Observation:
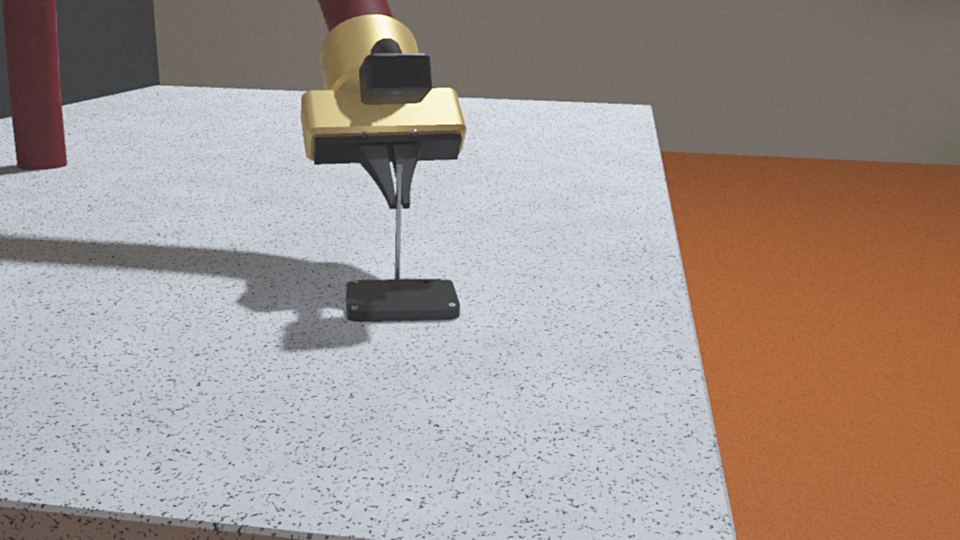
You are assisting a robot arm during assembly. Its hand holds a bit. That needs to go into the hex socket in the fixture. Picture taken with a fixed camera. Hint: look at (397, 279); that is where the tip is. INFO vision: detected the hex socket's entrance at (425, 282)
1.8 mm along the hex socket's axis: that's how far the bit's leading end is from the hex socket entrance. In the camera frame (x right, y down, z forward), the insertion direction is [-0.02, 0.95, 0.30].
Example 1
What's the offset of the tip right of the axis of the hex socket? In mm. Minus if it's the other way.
-19
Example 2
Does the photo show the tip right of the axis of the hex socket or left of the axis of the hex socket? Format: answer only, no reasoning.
left
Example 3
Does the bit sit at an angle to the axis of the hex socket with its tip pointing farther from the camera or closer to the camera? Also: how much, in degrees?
0 deg
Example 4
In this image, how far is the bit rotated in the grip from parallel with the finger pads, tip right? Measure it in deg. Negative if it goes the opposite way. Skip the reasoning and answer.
-1
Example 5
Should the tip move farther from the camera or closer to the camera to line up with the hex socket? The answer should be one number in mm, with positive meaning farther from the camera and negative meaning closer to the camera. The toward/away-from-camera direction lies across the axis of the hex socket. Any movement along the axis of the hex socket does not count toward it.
1
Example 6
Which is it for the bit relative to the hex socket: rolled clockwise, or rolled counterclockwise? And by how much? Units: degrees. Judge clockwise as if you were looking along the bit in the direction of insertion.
Hard to tell from this view: somewhere between 7 deg clockwise and 72 deg counterclockwise. I'd look again from closer, or from another side.
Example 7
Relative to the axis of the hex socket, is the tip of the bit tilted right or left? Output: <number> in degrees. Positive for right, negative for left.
-1
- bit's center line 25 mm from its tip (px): (398, 243)
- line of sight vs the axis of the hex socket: 72 deg
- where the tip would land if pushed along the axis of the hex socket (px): (397, 282)
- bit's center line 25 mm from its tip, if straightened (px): (397, 243)
